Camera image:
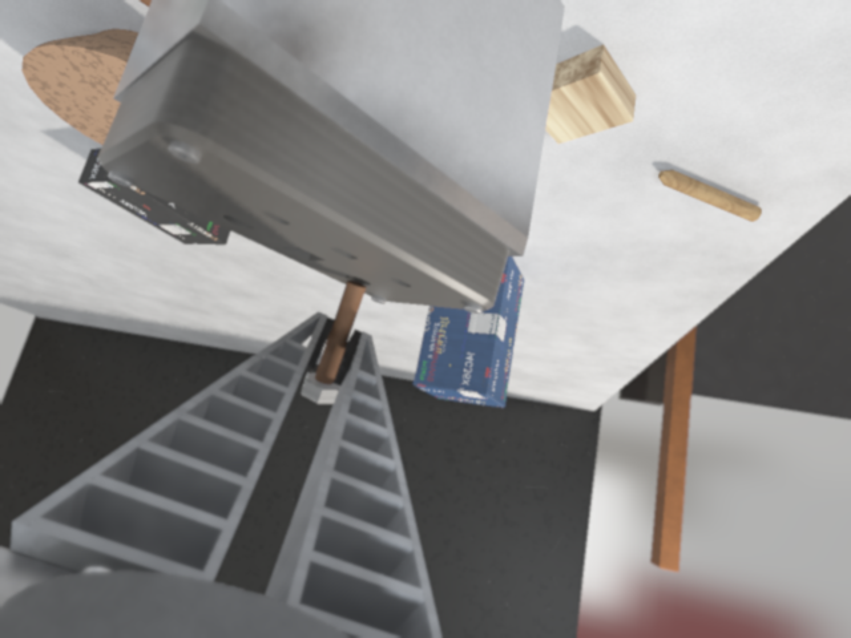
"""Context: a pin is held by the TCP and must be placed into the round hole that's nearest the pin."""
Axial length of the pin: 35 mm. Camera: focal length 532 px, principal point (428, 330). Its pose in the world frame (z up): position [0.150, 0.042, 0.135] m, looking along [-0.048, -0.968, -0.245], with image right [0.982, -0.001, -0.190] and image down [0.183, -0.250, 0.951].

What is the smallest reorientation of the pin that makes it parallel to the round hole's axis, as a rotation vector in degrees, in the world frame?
[-21, 5, -2]
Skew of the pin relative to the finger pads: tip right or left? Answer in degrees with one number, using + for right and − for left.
-6
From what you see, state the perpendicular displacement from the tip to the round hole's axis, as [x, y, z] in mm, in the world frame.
[-0.1, -0.3, 0.0]
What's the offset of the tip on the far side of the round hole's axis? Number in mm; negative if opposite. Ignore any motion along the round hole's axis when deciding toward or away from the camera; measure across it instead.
0
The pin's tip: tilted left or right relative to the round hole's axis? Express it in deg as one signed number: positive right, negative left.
0
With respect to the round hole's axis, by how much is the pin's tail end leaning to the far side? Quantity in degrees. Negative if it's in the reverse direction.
22
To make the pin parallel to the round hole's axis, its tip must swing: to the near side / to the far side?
Far side
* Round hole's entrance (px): (358, 280)
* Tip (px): (356, 284)
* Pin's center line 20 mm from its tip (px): (334, 349)
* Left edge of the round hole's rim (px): (345, 276)
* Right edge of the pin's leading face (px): (366, 287)
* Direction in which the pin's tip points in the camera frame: [0.35, -0.91, -0.23]
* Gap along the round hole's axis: 1 mm
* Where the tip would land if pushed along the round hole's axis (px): (358, 280)
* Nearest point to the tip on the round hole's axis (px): (356, 284)
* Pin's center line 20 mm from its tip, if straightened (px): (333, 353)
